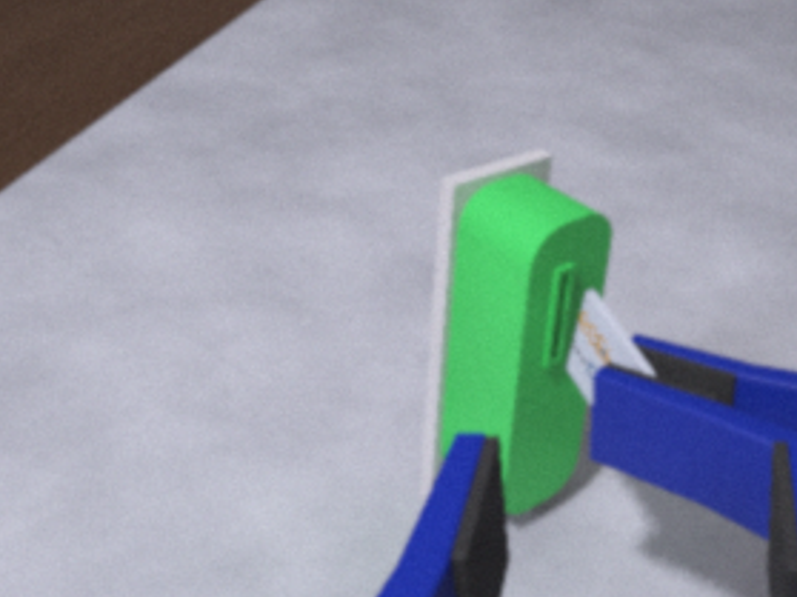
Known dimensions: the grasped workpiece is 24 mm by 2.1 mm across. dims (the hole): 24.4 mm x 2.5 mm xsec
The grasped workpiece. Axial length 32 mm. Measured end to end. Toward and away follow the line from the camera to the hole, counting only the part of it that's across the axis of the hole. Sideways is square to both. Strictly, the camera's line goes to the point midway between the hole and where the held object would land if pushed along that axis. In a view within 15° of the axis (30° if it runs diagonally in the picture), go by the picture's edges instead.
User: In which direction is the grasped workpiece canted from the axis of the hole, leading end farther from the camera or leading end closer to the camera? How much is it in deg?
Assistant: 10.1 degrees farther
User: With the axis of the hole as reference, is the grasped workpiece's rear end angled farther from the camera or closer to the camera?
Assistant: closer
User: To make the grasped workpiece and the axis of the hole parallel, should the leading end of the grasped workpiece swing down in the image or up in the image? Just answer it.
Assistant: down
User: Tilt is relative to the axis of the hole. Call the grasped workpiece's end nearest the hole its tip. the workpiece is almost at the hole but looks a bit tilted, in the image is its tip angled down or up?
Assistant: its tip is angled up.
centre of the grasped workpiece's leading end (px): (579, 329)
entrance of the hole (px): (561, 317)
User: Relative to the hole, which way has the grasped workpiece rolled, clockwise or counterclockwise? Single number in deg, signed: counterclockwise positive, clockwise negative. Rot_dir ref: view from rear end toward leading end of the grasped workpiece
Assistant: 0.0
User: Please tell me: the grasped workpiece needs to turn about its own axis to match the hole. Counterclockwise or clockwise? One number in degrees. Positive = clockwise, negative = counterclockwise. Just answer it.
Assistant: 0.0
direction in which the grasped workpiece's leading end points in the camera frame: [-0.44, -0.59, 0.68]
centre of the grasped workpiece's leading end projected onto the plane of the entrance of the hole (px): (558, 315)
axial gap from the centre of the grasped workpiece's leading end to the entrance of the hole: 7.3 mm
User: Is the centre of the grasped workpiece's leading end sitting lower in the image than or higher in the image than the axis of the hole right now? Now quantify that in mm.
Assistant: 0.0 mm
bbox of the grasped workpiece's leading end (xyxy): [566, 289, 593, 368]
